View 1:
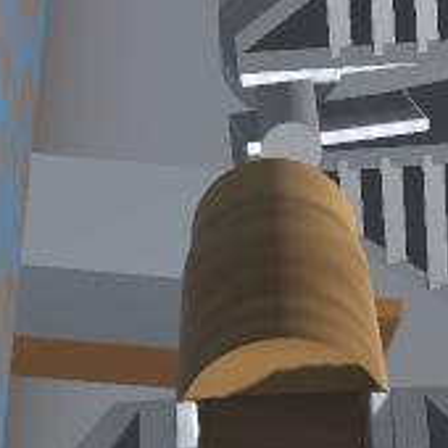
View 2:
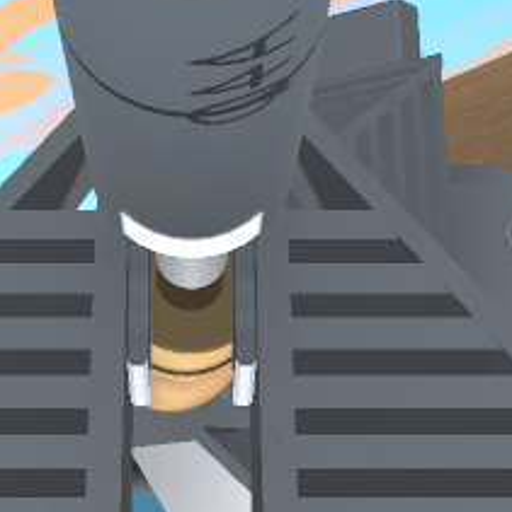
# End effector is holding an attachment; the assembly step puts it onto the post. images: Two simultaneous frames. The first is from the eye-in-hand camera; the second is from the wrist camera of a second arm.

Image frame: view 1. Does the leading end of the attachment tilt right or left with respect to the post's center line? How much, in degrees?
0°
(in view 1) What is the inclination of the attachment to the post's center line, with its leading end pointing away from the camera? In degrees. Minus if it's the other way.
2
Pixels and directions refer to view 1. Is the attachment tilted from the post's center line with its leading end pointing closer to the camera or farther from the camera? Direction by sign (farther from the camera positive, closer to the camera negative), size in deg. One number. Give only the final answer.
2
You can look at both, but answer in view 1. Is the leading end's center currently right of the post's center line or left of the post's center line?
left
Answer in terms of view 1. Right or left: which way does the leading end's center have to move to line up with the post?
right
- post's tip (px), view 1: (291, 151)
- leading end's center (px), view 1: (274, 235)
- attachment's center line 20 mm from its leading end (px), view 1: (278, 330)
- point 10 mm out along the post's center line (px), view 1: (295, 191)
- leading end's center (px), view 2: (190, 277)
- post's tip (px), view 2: (191, 252)
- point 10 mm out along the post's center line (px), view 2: (191, 278)
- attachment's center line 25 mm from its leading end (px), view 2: (179, 325)
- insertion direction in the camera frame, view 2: [0.00, -0.26, -0.97]
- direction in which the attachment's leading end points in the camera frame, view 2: [0.04, -0.25, -0.97]
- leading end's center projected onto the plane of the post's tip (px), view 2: (190, 226)
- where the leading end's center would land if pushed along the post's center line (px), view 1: (268, 152)
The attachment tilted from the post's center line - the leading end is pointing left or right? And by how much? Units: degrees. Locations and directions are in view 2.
2° right
